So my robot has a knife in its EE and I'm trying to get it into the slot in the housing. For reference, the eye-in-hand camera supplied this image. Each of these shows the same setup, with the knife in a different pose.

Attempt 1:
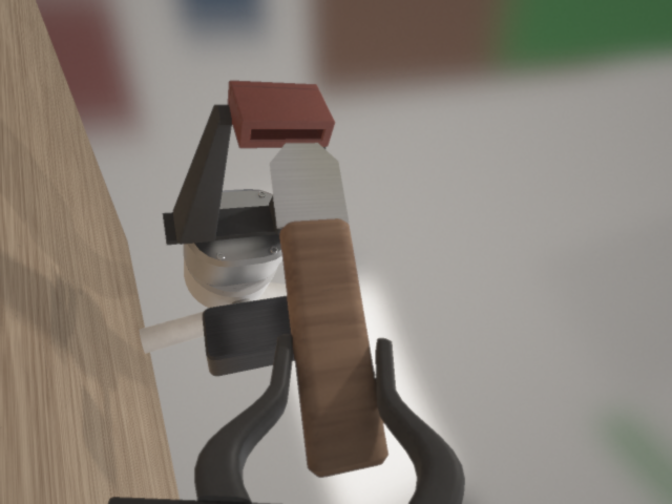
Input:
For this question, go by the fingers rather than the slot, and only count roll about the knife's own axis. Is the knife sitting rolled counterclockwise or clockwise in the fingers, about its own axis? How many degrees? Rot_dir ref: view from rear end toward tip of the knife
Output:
11.6° clockwise
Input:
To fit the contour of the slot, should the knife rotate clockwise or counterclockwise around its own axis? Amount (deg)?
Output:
7.2° clockwise
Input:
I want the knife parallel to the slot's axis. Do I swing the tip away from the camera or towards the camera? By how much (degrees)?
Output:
12.7° away
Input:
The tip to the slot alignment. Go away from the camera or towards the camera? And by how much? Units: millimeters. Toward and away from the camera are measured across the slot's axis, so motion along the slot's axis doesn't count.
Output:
4 mm away
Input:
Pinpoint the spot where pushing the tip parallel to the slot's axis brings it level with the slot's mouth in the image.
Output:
(293, 124)

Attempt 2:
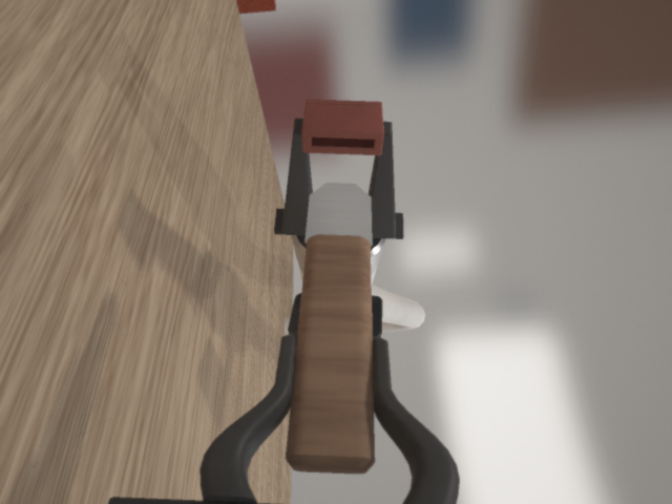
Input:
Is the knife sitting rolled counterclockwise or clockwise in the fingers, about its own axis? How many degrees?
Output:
0.0°
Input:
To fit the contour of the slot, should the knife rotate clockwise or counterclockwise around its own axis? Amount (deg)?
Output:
0.0°
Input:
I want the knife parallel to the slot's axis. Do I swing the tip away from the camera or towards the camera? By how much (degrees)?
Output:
0.0°
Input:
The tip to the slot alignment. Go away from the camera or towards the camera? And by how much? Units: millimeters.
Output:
0 mm
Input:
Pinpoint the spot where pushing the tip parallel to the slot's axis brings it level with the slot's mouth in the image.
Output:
(342, 143)

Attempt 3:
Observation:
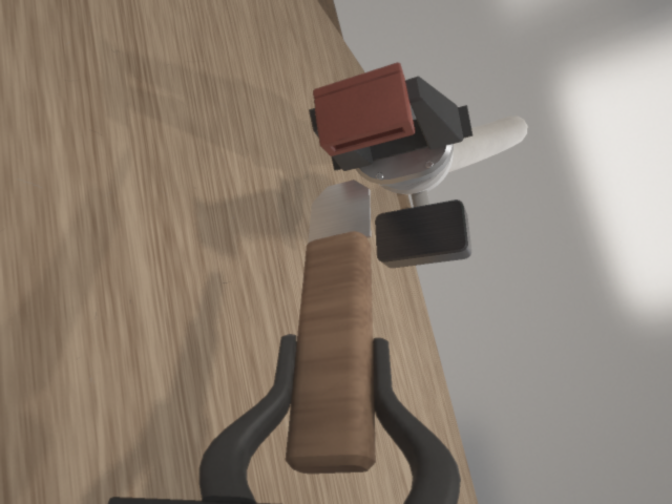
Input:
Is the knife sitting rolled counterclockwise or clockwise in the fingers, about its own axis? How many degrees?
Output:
22.5° counterclockwise
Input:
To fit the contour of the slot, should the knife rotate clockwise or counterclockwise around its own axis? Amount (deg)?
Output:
1.2° clockwise
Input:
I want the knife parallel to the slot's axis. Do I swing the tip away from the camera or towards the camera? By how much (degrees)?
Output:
27.9° towards
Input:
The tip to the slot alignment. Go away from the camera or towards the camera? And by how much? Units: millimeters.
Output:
8 mm towards
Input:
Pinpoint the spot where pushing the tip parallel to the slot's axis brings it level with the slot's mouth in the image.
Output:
(336, 153)

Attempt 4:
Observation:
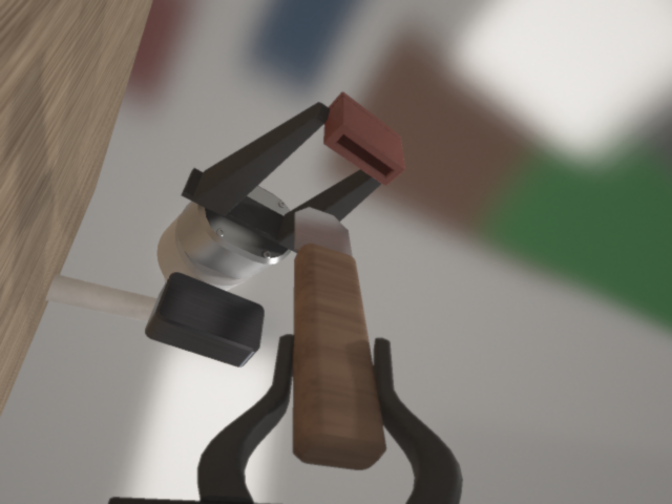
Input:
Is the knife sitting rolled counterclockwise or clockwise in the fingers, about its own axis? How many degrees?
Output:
24.0° clockwise
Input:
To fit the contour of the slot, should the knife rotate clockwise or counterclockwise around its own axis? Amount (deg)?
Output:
13.3° clockwise
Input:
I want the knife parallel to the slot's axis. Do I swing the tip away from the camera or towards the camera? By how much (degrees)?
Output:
10.3° towards
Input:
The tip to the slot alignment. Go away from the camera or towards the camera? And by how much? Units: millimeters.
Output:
20 mm towards
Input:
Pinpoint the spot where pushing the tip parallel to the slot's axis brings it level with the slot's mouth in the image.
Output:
(322, 191)
